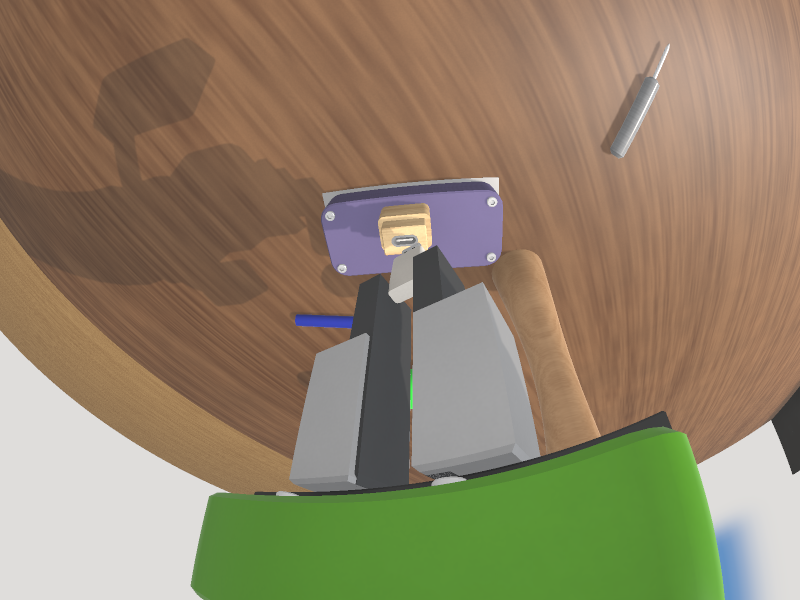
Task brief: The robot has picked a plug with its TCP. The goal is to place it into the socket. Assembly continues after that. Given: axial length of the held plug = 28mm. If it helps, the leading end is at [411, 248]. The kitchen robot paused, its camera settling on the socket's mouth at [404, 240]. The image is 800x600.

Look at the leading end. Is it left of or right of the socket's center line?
right
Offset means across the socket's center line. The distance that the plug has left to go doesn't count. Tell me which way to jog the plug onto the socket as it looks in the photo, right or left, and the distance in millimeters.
Left, 2.9 millimeters
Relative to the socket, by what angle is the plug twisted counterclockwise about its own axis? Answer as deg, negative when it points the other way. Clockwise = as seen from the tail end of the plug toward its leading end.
26
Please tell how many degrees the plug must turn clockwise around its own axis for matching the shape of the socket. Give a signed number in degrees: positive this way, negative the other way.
26
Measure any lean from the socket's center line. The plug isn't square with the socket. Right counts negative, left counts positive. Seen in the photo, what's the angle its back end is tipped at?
2°
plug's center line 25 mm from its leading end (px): [407, 285]
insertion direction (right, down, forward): [0.05, -0.58, 0.81]
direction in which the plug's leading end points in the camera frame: [0.08, -0.60, 0.80]
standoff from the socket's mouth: 6.9 mm
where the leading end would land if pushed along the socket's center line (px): [411, 241]
